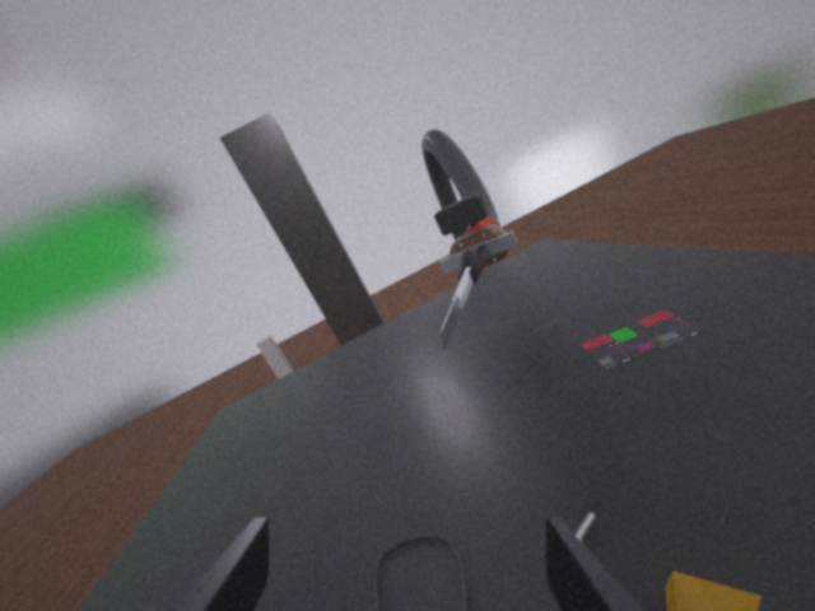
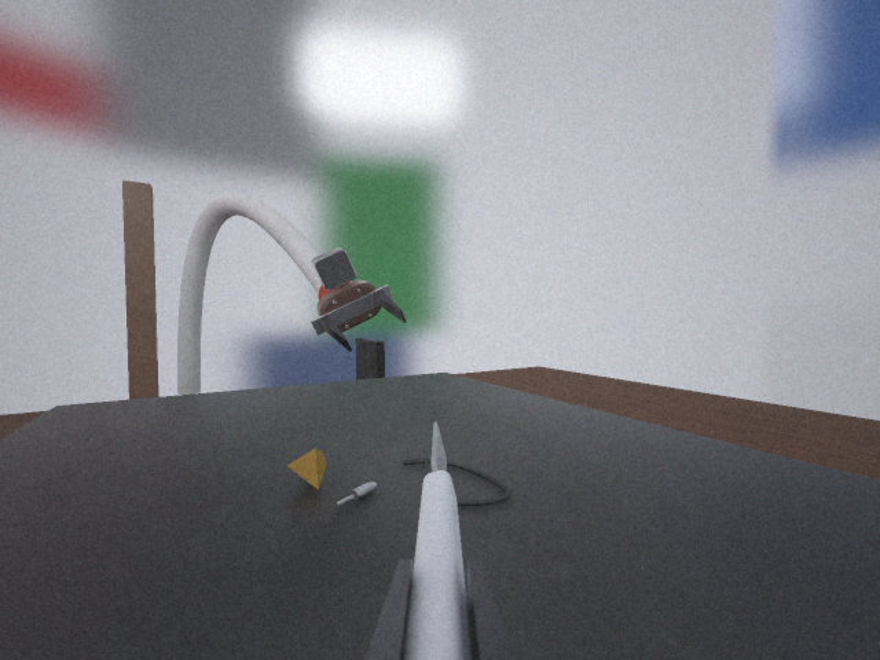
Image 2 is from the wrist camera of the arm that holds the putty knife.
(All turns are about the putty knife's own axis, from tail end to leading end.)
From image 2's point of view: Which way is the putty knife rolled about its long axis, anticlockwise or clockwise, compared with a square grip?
anticlockwise
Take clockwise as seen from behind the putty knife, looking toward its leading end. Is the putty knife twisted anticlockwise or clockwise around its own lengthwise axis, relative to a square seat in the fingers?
anticlockwise
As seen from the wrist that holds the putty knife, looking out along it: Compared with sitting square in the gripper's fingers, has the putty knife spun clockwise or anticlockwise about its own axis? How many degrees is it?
anticlockwise, 14 degrees
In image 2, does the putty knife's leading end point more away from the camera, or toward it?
away
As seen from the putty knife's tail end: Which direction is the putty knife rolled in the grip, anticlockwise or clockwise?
anticlockwise
